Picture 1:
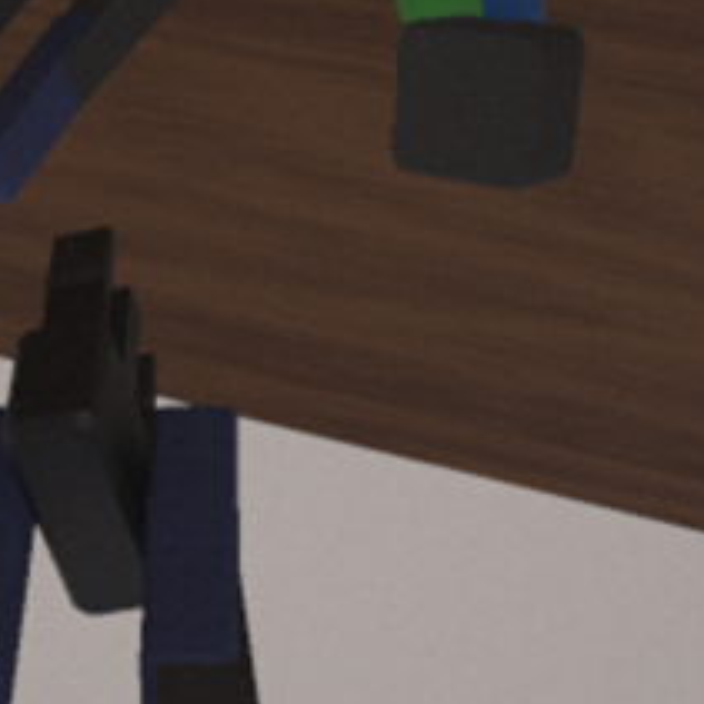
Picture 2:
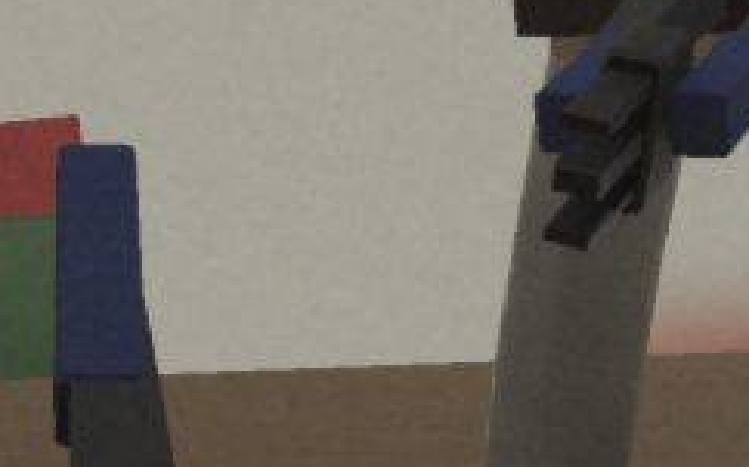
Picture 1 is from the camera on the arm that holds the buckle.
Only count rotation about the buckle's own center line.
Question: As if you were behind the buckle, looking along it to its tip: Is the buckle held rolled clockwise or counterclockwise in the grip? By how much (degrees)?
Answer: 14 degrees counterclockwise

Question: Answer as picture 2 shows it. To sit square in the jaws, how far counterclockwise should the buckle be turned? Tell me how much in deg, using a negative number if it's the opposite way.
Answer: 14

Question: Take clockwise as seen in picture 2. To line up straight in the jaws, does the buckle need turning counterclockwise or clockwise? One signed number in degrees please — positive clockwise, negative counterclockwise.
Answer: -14

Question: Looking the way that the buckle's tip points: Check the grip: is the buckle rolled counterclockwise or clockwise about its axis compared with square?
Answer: counterclockwise
